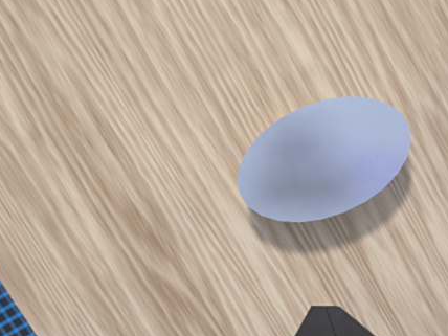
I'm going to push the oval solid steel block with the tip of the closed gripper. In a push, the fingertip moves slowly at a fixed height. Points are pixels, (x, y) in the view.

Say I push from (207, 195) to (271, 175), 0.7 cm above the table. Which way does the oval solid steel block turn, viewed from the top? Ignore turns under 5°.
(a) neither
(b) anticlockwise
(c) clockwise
a
